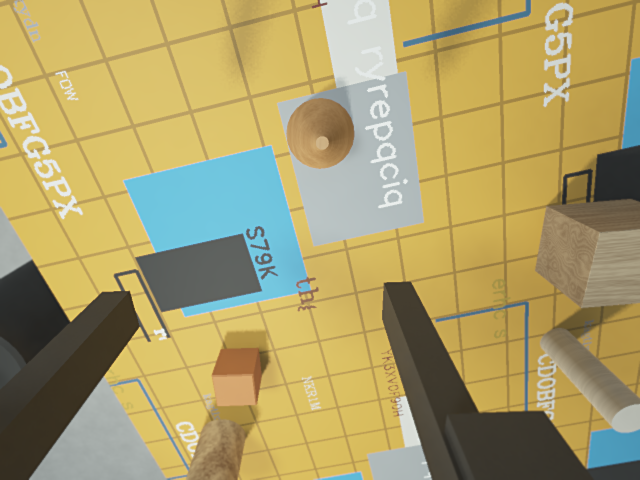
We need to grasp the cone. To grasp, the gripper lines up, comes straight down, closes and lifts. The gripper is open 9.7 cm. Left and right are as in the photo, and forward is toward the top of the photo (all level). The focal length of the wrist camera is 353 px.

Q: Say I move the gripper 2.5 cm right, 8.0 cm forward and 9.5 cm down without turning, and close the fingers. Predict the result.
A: The fingers miss it, and close on air.

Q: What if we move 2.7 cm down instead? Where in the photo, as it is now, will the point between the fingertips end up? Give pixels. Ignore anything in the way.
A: (267, 271)

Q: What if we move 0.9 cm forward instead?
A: (258, 283)

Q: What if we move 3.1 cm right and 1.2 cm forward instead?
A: (338, 276)

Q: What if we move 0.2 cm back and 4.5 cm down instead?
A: (271, 259)

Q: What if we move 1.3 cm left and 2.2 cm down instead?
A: (237, 276)

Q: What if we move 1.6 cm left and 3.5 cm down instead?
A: (237, 263)

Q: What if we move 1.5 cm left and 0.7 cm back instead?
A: (223, 317)

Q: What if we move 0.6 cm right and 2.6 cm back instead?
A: (277, 355)
